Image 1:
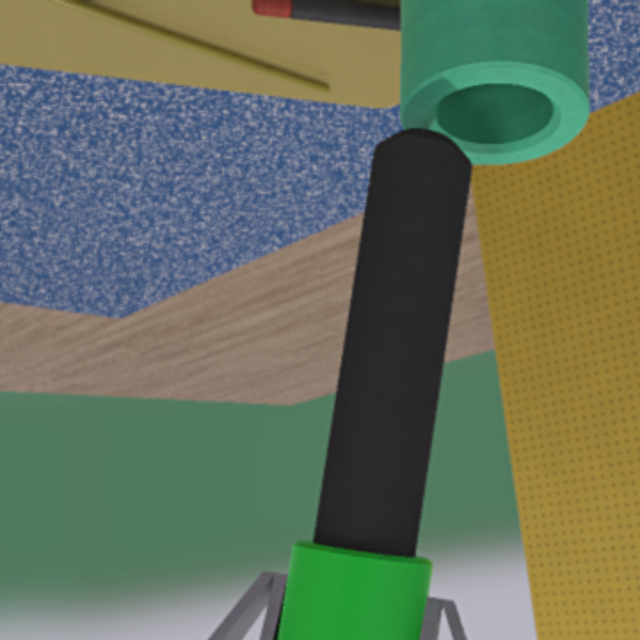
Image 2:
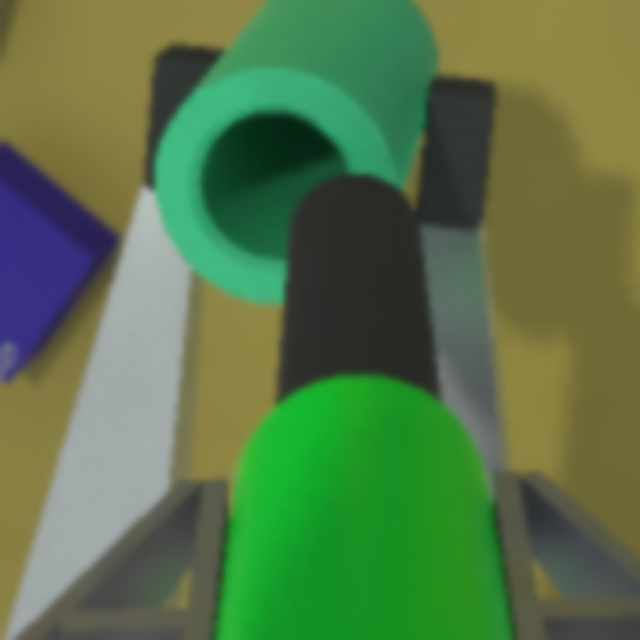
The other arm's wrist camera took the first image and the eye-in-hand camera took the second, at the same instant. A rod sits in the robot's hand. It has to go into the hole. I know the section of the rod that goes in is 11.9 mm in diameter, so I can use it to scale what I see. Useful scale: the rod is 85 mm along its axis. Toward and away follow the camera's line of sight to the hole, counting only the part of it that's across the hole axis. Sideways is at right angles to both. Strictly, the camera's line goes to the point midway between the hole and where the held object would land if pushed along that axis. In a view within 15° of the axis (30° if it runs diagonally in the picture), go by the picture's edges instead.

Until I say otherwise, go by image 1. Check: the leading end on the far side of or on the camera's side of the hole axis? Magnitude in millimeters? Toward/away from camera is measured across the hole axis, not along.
Camera's side, 1.7 mm

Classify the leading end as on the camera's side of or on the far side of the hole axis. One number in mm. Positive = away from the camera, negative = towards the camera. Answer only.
-1.7

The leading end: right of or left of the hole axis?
Left

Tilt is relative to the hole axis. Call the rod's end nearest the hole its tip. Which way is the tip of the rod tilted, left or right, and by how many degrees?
Right, 8 degrees

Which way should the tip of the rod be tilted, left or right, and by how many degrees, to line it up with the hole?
Left, 8 degrees
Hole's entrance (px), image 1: (494, 121)
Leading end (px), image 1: (425, 145)
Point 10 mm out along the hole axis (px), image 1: (494, 201)
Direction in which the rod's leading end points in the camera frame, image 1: [0.14, -0.99, 0.06]
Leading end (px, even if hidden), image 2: (354, 229)
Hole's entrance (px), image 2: (273, 188)
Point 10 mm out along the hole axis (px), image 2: (253, 226)
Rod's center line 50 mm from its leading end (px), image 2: (360, 504)
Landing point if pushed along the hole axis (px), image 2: (360, 214)
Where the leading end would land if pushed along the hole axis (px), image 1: (425, 114)
